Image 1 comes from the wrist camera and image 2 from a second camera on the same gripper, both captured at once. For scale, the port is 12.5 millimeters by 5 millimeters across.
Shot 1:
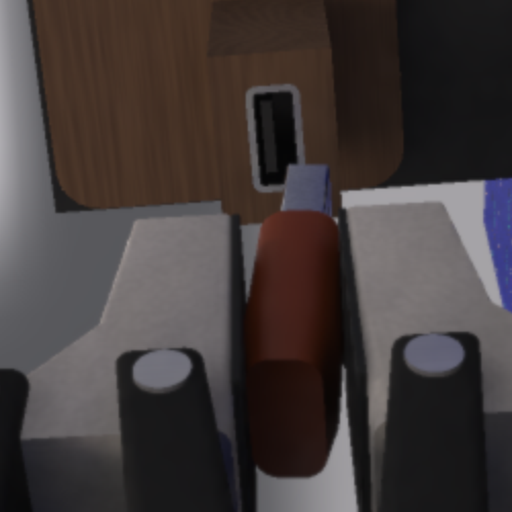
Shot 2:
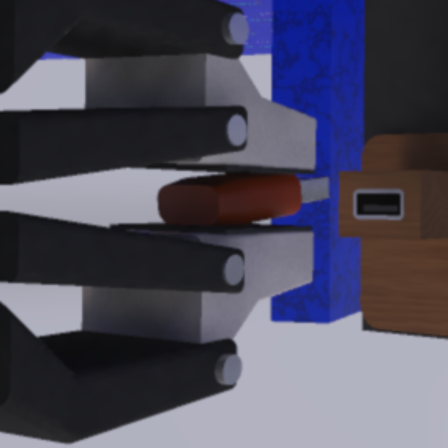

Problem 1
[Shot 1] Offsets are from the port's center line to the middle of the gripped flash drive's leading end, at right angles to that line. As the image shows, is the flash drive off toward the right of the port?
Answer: Yes

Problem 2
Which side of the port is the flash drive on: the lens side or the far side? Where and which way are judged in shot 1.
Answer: the lens side

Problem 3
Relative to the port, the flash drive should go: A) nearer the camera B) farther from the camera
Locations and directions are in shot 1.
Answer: B

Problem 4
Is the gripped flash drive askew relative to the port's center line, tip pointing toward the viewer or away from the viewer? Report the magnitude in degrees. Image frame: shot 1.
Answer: toward, 7.0°

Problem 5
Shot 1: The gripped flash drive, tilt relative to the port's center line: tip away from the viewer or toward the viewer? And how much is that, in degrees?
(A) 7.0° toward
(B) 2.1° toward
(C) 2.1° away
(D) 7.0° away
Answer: A

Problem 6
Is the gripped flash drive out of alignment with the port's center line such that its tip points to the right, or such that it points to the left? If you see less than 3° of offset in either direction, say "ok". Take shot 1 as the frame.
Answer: right

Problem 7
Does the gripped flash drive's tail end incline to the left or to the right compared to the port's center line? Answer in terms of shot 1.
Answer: left

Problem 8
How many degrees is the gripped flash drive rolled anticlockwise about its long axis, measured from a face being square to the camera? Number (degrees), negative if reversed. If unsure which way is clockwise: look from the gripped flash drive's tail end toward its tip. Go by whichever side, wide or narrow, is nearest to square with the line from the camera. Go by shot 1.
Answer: 8.7
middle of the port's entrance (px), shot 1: (276, 138)
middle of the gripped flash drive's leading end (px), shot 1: (311, 211)
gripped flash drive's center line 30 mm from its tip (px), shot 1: (290, 392)
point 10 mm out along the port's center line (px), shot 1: (277, 170)
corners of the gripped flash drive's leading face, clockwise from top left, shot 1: (287, 163), (329, 163), (334, 258), (293, 258)
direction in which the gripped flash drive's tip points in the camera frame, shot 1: [0.10, -0.41, 0.91]
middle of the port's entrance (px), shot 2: (378, 204)
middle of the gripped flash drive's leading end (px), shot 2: (304, 186)
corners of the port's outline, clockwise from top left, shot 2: (356, 193), (401, 193), (400, 215), (356, 215)
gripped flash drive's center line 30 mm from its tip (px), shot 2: (202, 202)
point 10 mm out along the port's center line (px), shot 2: (350, 204)
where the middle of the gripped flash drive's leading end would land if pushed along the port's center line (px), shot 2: (375, 188)
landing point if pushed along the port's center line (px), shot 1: (303, 131)

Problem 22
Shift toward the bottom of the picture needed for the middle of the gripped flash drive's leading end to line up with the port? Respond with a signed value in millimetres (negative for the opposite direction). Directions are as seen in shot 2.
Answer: 3.5

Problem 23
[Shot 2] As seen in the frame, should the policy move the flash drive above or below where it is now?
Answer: Below

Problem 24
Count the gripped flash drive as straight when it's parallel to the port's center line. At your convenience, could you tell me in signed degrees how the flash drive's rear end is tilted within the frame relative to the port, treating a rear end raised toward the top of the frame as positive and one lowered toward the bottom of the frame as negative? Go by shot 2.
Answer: -6.3°
